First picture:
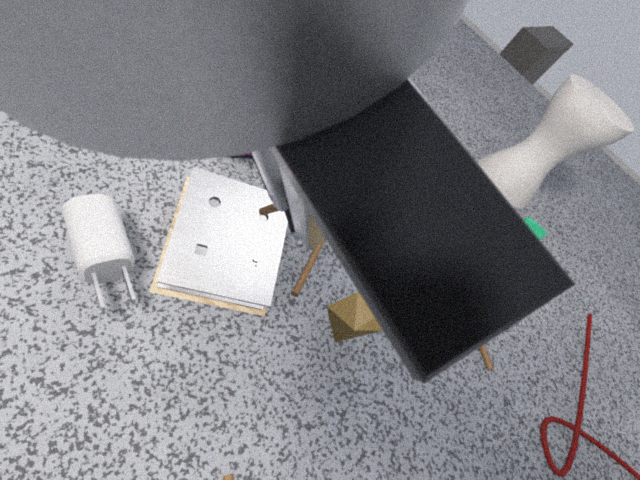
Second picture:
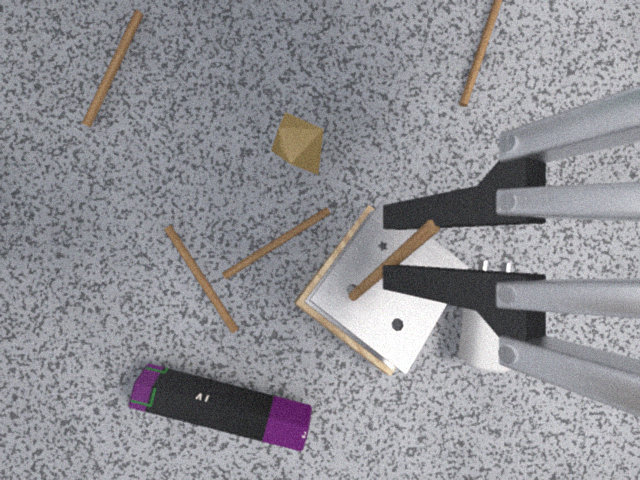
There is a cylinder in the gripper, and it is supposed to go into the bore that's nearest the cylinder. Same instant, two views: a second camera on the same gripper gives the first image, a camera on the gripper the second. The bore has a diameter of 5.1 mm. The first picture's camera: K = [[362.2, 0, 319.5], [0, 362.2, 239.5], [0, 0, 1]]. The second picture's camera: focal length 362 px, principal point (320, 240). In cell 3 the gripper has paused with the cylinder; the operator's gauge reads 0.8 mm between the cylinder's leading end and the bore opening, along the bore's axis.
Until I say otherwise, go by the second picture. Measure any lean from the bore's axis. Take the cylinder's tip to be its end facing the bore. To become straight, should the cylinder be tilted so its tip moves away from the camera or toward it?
It should be tilted so its tip moves away from the camera.
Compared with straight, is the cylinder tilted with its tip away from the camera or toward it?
It's tilted with its tip toward the camera.
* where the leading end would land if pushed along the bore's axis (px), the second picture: (352, 296)
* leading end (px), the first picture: (262, 211)
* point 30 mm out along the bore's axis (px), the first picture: (279, 196)
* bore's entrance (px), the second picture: (352, 289)
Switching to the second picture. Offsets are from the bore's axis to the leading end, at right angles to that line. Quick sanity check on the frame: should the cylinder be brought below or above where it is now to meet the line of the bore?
Above
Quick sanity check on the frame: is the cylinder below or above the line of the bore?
Below
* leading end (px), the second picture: (353, 296)
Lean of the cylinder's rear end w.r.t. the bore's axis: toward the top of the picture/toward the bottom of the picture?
up
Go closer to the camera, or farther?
Farther.
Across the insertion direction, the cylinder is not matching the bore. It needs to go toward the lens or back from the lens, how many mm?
Back from the lens, 0.9 mm.
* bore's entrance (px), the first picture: (264, 216)
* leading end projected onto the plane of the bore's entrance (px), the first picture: (262, 211)
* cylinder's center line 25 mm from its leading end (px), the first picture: (274, 207)
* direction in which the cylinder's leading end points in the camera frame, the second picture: [-0.28, 0.45, 0.85]
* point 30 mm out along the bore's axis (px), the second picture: (373, 283)
